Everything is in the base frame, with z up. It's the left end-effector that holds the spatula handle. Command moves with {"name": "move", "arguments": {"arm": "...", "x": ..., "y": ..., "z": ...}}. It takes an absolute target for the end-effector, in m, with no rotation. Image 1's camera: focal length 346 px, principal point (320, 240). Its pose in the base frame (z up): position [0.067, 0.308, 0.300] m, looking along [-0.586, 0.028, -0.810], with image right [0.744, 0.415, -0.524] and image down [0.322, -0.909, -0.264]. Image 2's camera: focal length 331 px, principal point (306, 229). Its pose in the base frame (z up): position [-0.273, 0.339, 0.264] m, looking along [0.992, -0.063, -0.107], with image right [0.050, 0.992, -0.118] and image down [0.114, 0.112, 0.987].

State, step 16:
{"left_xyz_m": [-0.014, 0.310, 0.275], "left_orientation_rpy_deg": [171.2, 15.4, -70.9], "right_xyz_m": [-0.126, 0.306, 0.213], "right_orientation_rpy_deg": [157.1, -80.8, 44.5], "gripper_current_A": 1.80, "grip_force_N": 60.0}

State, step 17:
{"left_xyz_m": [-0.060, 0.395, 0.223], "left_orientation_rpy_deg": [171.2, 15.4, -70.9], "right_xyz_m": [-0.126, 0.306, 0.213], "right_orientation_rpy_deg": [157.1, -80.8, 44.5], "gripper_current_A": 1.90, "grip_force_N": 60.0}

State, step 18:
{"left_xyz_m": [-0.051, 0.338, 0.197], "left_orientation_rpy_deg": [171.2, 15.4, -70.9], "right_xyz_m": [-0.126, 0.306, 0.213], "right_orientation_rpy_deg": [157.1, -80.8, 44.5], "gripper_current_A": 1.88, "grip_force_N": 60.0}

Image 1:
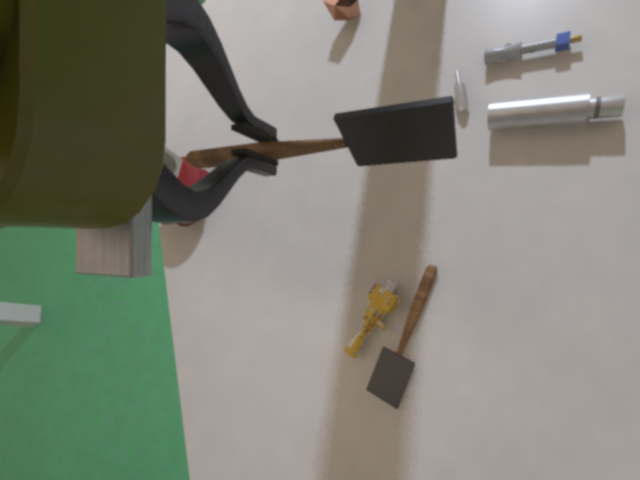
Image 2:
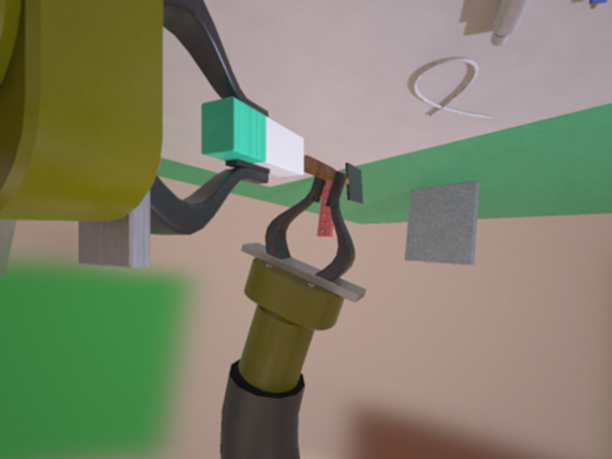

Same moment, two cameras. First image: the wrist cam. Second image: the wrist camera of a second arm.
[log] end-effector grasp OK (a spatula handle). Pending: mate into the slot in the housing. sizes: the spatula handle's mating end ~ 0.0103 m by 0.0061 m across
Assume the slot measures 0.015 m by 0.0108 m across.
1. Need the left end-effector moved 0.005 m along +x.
{"name": "move", "arguments": {"arm": "left", "x": -0.046, "y": 0.338, "z": 0.197}}

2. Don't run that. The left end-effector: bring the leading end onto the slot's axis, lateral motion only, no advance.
{"name": "move", "arguments": {"arm": "left", "x": -0.051, "y": 0.338, "z": 0.197}}

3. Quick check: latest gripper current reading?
1.88 A
